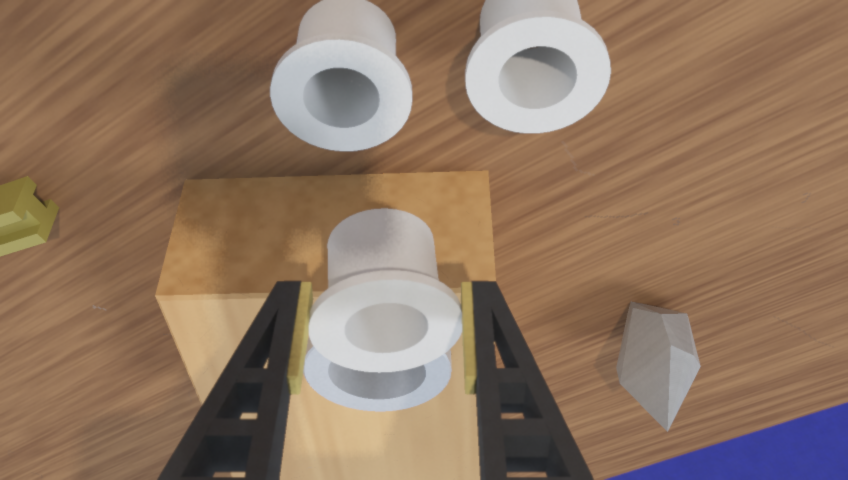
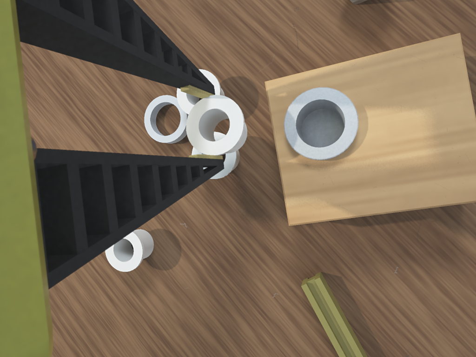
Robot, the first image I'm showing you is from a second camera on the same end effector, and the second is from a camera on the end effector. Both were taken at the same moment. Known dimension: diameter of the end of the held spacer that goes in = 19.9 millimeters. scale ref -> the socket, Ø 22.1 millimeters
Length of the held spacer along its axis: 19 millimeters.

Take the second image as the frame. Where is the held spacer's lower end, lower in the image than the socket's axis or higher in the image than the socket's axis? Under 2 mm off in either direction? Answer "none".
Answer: lower
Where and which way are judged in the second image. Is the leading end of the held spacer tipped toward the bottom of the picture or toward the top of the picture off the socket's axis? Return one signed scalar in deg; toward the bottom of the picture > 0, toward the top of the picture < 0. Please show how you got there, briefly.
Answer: Leading end at [227, 133]
10 mm back along its center line: [221, 129]
If it were straight, that would be at [221, 131]
The difference has a component of 1.8 px toward the top of the picture
At about 2.16 px/mm, that's 1.8 / 2.16 = 0.8 mm
Its tail end leans asin(0.8 / 10) = 5° that way, so its leading end points toward the bottom of the picture
Answer: +5
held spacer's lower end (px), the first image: [380, 245]
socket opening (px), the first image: [377, 373]
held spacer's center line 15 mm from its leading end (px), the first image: [385, 308]
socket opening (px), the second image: [320, 123]
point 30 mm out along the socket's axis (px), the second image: [315, 112]
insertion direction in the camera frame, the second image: [0.28, -0.02, 0.96]
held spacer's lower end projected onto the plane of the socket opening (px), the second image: [228, 133]
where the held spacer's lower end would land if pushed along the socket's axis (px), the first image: [381, 241]
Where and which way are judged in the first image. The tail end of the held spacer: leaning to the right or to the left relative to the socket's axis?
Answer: right
